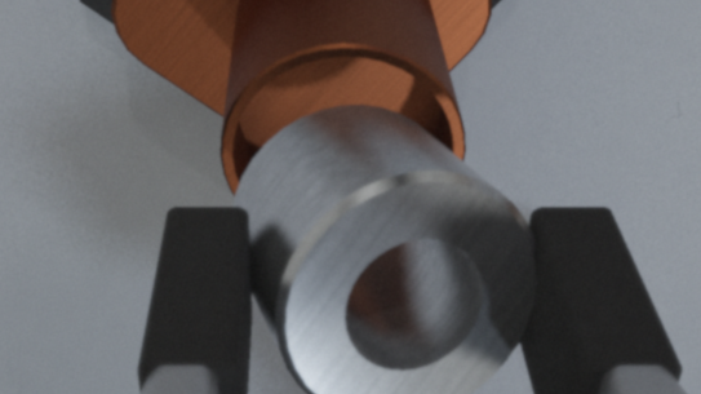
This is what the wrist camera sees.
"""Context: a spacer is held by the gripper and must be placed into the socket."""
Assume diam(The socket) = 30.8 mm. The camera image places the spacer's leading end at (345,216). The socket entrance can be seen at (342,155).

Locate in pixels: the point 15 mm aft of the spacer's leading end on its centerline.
(386,269)
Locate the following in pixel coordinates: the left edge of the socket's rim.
(233,163)
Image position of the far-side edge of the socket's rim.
(348,241)
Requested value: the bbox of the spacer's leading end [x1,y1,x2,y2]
[230, 105, 452, 319]
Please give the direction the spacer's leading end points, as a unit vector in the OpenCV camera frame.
[-0.26, -0.35, 0.90]
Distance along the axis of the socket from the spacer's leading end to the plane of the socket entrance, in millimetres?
15.8 mm
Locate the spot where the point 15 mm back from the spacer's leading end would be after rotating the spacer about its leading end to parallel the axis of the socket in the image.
(350,297)
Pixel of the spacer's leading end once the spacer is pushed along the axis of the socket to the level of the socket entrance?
(340,147)
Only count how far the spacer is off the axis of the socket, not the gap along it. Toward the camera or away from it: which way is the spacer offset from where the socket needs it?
Toward
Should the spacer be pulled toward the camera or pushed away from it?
pushed
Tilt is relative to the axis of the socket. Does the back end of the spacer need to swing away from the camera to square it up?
Yes
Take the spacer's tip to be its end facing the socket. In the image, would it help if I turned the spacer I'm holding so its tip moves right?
Yes
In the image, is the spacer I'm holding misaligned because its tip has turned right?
No
